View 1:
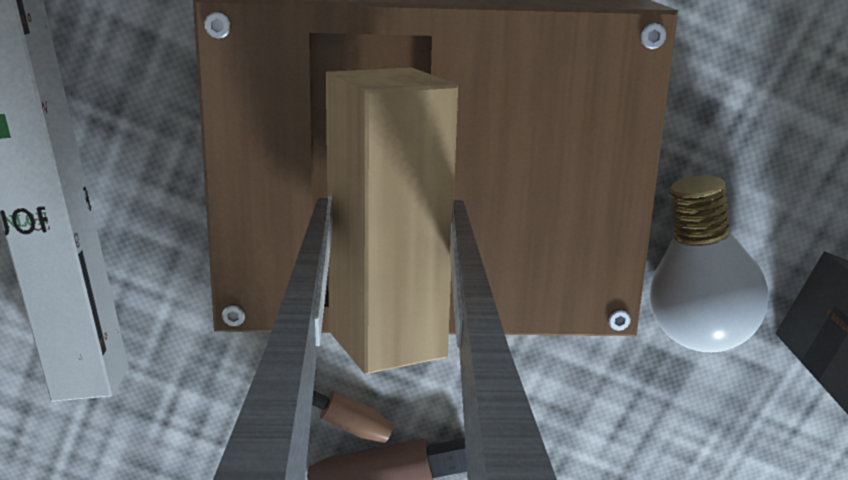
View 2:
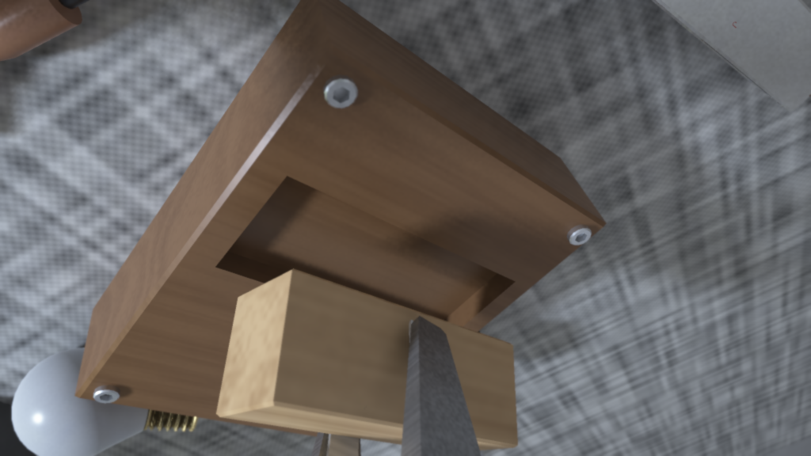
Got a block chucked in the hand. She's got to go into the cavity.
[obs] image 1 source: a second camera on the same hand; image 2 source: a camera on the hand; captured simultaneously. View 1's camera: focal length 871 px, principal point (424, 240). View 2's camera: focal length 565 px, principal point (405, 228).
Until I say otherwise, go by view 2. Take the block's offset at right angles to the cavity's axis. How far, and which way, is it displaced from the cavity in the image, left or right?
1.0 mm left
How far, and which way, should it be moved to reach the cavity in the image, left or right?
1.0 mm right
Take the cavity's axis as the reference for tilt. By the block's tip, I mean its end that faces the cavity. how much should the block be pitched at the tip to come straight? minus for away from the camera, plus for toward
-17°
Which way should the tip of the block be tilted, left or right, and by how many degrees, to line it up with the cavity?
Left, 17 degrees
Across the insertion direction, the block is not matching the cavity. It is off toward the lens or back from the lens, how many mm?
Toward the lens, 1.1 mm.
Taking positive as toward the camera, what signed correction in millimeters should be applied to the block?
-1.1 mm
